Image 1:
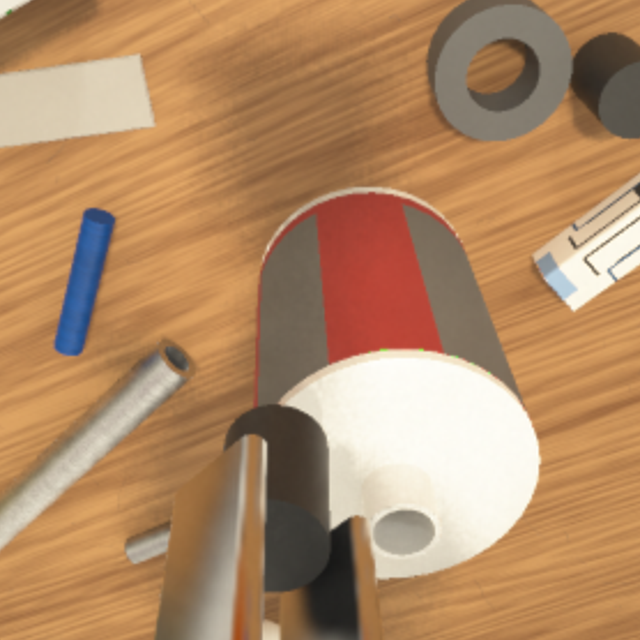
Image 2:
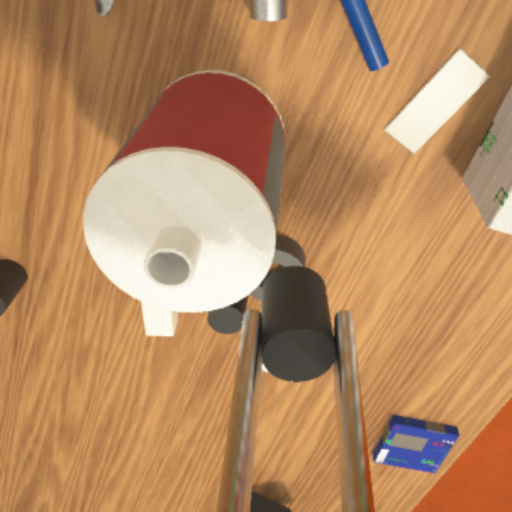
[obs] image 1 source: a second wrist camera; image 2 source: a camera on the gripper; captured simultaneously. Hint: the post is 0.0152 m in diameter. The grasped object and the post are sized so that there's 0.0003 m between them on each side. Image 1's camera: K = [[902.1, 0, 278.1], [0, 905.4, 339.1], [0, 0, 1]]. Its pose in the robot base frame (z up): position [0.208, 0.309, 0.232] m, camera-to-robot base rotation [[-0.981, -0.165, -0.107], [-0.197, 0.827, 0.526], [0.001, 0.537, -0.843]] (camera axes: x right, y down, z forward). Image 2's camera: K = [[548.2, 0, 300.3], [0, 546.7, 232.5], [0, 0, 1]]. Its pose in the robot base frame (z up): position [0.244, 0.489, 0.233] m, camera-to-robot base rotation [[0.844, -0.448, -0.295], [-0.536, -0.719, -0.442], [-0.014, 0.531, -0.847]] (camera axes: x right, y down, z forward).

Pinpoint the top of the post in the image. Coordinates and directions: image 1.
[403, 532]
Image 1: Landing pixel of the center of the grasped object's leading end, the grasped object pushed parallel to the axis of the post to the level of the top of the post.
[276, 422]
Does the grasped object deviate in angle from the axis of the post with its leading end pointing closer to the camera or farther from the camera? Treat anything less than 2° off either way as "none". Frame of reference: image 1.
farther
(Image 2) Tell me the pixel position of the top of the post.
[168, 268]
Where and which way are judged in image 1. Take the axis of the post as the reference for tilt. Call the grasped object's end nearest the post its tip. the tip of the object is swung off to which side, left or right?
right
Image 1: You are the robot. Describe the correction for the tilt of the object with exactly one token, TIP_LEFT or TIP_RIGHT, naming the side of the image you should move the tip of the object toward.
TIP_LEFT
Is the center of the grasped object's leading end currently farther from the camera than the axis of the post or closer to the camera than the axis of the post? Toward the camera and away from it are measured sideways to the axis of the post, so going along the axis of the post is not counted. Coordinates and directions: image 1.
closer
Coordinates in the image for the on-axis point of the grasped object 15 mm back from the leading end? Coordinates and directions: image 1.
[272, 502]
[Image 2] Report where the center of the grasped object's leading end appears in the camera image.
[293, 290]
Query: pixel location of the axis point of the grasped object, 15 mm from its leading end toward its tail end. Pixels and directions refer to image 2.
[296, 326]
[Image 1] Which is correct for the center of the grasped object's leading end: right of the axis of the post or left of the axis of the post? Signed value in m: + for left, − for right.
0.022
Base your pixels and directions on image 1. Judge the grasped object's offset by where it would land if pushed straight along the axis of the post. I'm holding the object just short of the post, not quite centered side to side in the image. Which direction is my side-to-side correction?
Rightward.
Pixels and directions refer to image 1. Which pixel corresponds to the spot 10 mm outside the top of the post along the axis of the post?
[410, 570]
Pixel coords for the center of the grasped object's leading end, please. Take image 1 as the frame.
[276, 447]
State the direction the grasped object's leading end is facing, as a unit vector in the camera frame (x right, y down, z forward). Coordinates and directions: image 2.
[-0.06, -0.54, 0.84]
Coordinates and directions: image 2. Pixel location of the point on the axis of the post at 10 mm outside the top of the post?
[161, 289]
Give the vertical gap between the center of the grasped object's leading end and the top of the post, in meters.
0.007
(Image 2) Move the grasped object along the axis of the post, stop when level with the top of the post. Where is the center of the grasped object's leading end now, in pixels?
[294, 276]
